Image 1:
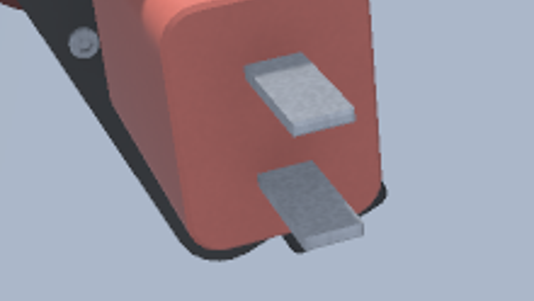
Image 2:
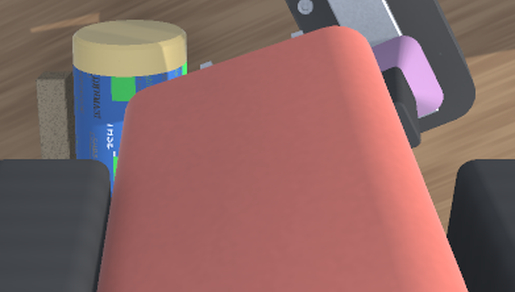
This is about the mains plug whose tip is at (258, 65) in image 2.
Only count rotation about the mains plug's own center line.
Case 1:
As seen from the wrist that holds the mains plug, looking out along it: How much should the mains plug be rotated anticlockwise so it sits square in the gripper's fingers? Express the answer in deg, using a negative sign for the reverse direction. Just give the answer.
-21
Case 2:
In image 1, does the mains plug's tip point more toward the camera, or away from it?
toward
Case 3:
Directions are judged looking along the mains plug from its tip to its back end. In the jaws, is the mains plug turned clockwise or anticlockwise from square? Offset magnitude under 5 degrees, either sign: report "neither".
clockwise
